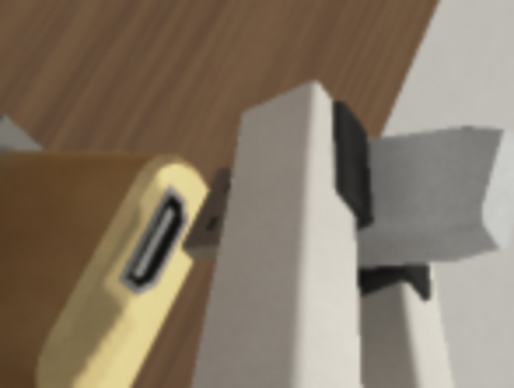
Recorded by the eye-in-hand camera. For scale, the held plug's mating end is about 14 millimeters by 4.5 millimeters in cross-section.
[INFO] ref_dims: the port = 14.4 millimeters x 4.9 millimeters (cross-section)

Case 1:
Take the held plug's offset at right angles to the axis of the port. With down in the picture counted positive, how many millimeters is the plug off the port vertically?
-4 mm
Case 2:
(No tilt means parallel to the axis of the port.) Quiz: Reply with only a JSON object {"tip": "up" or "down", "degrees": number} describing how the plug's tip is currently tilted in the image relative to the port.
{"tip": "down", "degrees": 7.2}
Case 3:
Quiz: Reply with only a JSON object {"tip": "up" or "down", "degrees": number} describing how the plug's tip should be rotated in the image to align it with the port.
{"tip": "up", "degrees": 7.2}
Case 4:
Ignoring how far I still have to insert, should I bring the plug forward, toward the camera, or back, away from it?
I should bring it back.
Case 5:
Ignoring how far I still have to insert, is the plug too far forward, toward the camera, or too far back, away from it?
It's too far forward.
